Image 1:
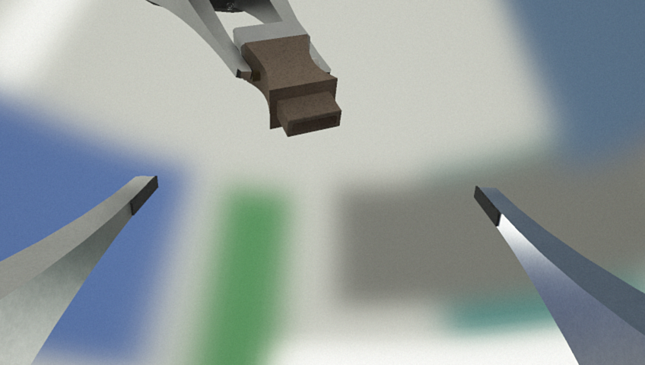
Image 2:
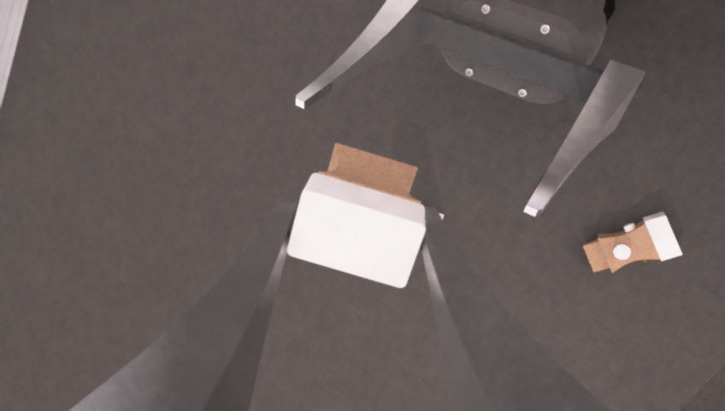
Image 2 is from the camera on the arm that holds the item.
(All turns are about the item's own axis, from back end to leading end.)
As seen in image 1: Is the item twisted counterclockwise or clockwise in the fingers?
Counterclockwise

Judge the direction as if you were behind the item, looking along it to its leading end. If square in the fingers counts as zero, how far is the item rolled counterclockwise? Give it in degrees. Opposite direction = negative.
-14
